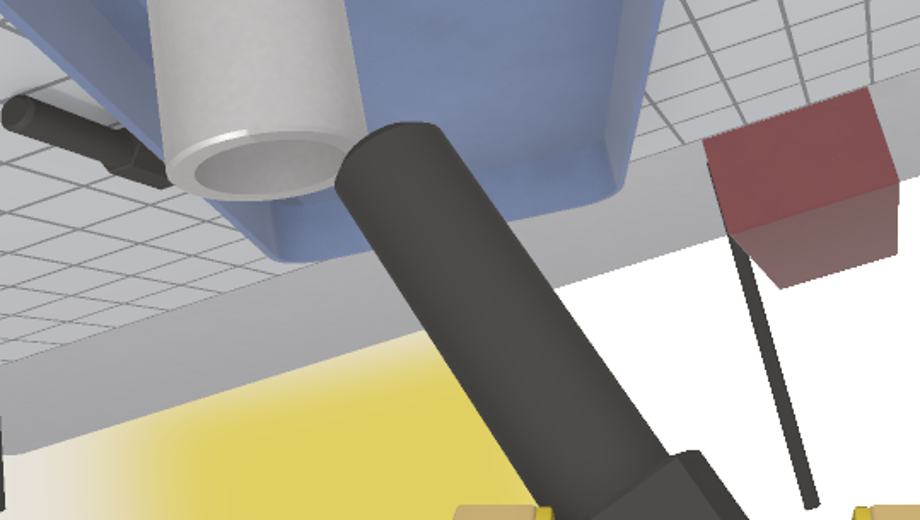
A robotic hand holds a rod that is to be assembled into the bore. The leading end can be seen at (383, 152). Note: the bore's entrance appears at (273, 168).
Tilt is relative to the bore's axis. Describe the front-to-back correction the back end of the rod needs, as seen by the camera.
Leaning away from the camera
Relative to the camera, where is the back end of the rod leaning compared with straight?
Toward the camera
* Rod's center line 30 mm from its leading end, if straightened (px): (444, 488)
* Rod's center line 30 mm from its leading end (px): (567, 425)
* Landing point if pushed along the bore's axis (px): (377, 120)
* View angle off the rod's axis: 61°
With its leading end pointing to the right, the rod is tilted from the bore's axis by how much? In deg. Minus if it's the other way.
-19
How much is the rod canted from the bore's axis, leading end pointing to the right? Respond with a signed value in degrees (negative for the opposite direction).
-19
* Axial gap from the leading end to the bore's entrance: 3.1 mm
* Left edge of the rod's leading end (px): (341, 170)
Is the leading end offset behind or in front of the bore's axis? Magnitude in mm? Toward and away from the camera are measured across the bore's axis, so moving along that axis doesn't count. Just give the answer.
In front, 8.2 mm
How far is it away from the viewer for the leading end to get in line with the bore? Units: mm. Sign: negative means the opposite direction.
8.2
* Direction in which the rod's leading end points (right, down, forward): [-0.59, -0.75, 0.29]
